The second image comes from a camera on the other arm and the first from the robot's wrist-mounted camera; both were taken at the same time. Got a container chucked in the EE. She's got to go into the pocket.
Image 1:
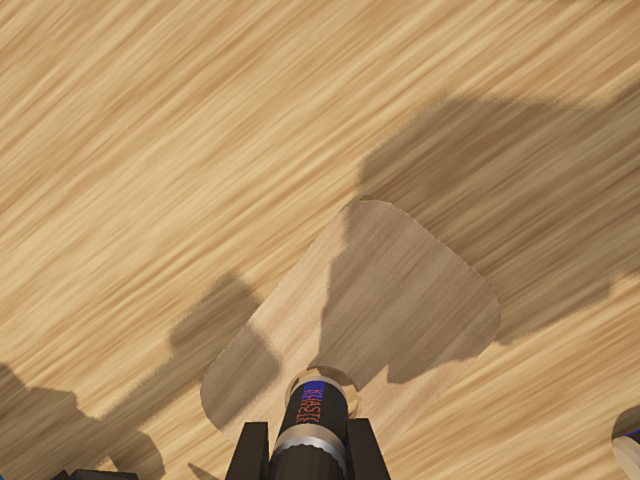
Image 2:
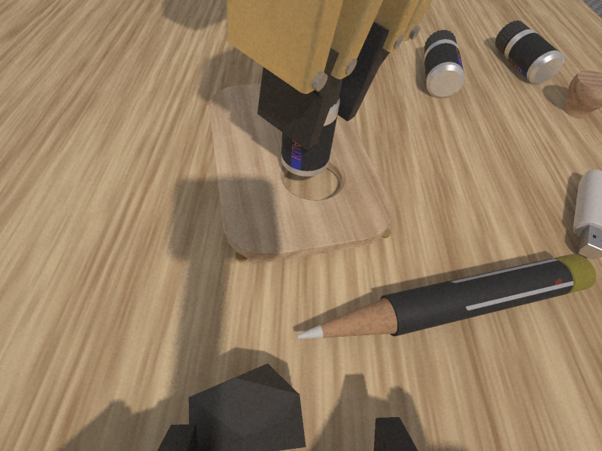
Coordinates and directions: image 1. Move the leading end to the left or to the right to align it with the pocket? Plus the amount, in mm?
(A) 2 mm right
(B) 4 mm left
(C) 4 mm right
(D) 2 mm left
A

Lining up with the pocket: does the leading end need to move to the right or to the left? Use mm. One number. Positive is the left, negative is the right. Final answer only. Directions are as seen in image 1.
-2

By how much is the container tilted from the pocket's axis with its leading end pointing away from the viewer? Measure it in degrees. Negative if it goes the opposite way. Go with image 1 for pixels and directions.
0

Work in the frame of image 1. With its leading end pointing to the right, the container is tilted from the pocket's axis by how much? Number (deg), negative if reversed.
0

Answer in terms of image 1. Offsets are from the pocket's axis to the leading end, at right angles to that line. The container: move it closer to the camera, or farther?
Farther

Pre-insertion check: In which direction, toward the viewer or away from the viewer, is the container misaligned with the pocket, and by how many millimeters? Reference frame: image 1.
Toward the viewer, 5 mm

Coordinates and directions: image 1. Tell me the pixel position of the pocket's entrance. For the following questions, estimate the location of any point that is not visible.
[323, 403]

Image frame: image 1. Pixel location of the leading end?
[319, 400]

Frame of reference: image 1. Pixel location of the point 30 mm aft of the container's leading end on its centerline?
[308, 465]

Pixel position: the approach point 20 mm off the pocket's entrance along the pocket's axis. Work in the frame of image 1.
[317, 440]

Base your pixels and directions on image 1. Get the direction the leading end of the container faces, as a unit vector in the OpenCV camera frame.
[0.10, -0.09, 0.99]

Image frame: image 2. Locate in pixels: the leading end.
[304, 162]

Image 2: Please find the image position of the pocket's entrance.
[313, 175]

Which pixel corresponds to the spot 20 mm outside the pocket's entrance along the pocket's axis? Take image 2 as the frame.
[317, 141]

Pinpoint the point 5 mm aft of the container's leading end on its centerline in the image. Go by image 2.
[305, 153]

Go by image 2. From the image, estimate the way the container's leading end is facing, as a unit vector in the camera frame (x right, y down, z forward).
[-0.07, 0.58, 0.81]

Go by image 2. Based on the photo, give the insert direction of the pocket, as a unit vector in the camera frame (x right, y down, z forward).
[-0.06, 0.58, 0.81]

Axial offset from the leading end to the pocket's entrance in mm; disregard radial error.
6 mm

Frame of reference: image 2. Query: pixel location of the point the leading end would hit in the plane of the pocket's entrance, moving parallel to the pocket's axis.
[303, 171]

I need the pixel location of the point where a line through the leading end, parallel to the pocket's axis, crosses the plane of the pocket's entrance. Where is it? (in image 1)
[320, 391]
